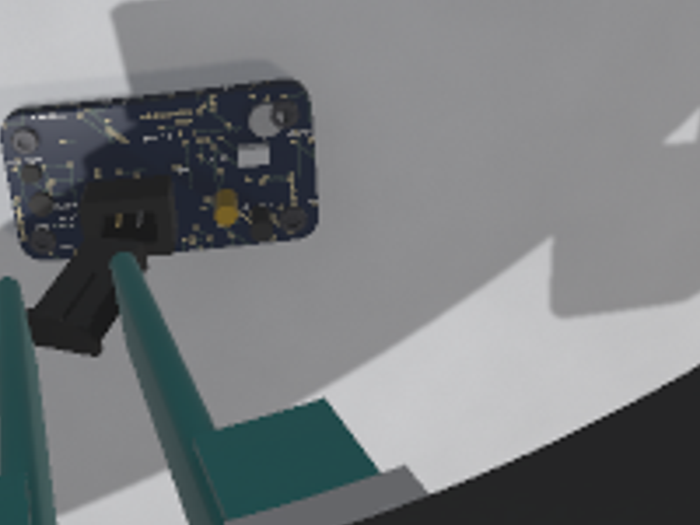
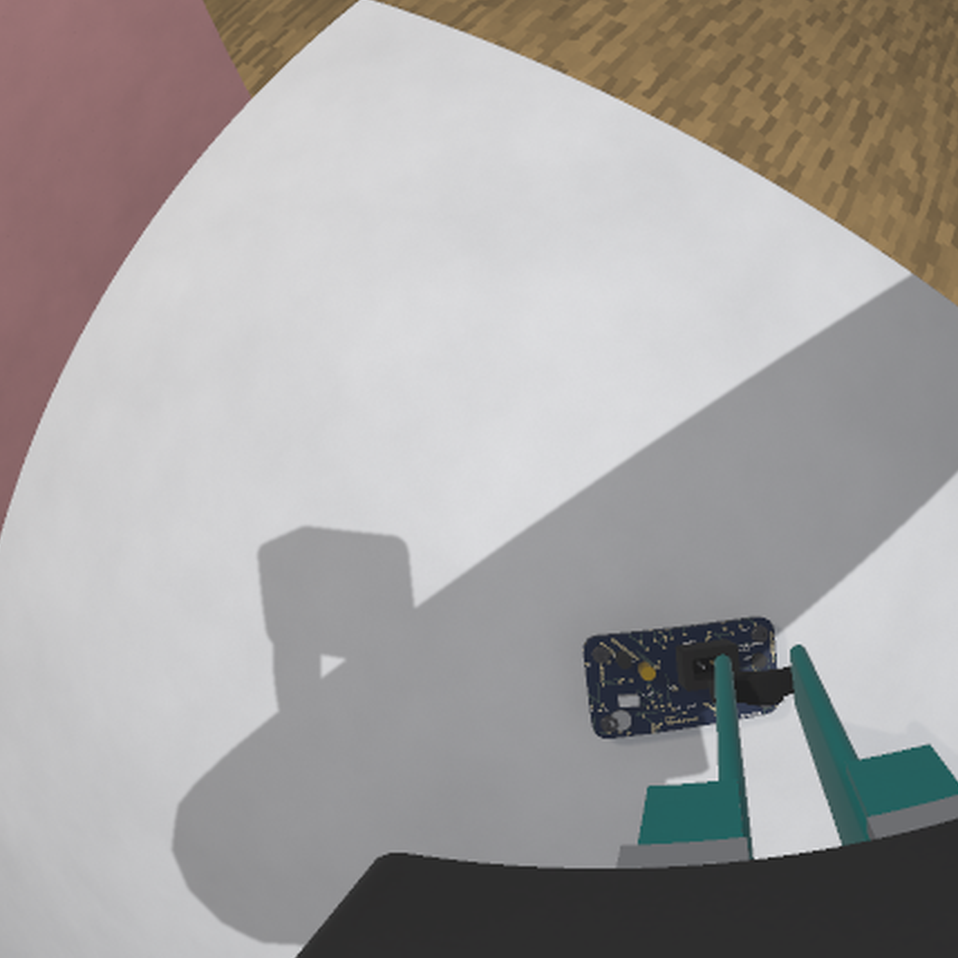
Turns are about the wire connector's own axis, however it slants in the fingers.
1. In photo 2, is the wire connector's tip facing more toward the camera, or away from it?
Away
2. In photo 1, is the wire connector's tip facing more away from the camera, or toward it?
Away
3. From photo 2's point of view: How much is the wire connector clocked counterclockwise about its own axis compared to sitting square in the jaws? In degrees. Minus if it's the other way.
6.6
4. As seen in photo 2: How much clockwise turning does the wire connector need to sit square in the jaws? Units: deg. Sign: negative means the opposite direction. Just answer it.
6.6
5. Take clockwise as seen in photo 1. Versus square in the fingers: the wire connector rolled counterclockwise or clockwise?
Counterclockwise
